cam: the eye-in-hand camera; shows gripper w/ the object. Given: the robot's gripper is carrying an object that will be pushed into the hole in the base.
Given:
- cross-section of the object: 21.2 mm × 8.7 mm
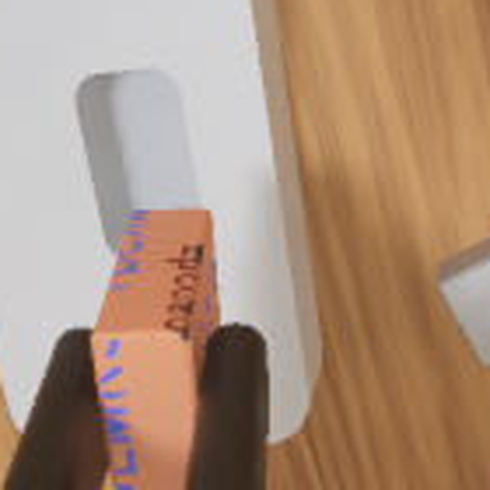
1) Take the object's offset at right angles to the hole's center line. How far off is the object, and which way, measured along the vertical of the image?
1.6 mm toward the bottom
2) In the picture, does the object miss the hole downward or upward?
It misses downward in the picture.
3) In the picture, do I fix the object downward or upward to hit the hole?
Fix it upward in the picture.
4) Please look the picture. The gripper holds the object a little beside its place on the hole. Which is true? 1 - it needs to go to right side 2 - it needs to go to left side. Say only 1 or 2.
2
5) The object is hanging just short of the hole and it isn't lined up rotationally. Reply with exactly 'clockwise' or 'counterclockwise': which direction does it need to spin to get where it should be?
counterclockwise
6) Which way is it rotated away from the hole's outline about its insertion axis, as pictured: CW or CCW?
CW
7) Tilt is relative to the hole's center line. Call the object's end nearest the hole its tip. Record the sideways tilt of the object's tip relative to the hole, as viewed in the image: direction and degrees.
Left, 8°
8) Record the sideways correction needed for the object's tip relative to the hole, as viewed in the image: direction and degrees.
Right, 8°
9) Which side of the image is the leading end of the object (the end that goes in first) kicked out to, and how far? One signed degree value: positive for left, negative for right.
8°
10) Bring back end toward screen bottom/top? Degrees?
Toward screen top, 5°
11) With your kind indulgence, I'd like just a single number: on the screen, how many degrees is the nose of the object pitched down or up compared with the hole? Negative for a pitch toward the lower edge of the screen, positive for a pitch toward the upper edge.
+5°
